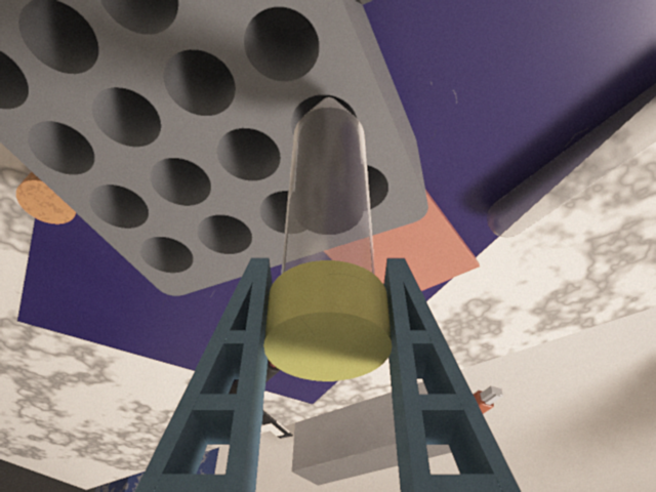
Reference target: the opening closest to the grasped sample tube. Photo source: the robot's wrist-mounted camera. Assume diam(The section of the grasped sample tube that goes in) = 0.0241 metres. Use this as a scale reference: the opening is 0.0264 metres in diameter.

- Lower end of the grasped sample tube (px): (329, 104)
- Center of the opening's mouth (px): (324, 125)
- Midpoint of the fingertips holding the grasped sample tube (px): (327, 275)
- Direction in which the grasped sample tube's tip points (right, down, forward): [0.00, -0.73, 0.69]
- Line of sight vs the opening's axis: 31.5°

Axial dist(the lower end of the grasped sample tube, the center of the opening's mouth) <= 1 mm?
No
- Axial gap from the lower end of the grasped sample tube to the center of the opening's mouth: 4 mm
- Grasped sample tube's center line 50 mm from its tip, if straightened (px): (325, 189)
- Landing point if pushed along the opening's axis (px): (329, 99)

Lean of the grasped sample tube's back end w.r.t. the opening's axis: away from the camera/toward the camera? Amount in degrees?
Away, 1.4°

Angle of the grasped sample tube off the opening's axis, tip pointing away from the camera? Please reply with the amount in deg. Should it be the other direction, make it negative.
-1.4

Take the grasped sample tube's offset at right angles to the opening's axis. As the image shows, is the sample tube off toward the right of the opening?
Yes

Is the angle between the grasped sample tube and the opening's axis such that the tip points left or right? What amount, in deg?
Left, 1.1°

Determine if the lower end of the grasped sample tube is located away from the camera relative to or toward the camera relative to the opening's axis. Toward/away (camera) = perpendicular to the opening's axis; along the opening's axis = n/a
Toward

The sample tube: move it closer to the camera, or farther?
Farther
